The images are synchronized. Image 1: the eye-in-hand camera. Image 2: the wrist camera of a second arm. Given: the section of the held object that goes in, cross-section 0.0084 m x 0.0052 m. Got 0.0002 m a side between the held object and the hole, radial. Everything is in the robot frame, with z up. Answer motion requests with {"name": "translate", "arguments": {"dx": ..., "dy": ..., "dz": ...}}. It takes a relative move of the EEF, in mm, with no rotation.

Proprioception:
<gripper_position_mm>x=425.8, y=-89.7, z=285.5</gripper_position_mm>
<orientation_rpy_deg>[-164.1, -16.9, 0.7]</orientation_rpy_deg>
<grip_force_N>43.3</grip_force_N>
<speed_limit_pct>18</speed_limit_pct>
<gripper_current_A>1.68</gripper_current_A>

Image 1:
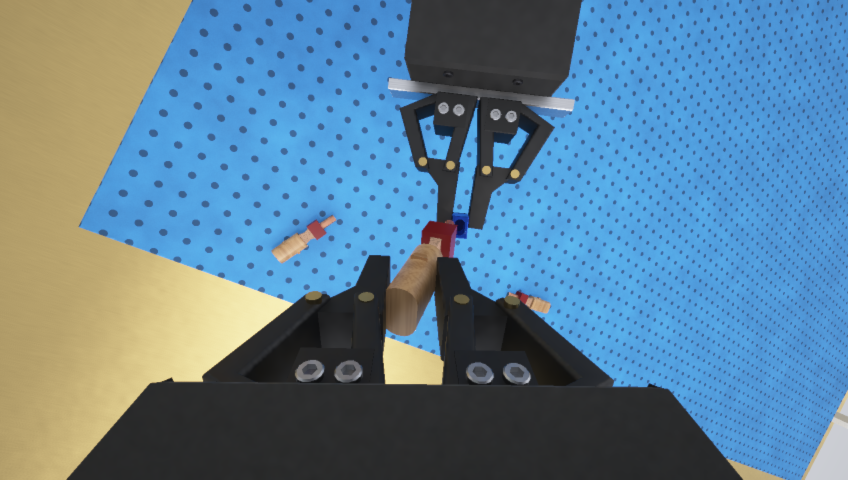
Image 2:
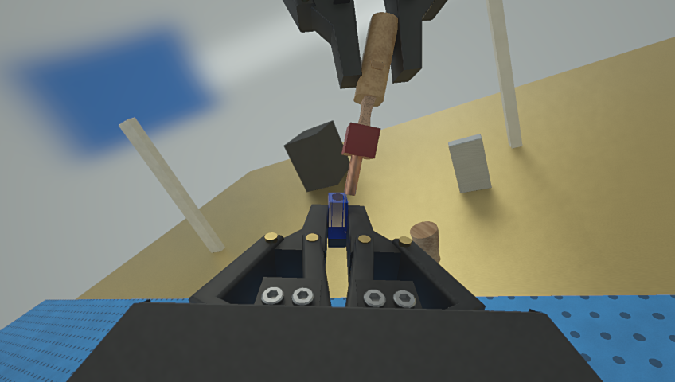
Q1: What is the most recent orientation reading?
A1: [-164.1, -16.9, 0.7]

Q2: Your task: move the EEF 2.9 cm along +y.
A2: {"name": "translate", "arguments": {"dx": 0.0, "dy": 29.0, "dz": 0.0}}
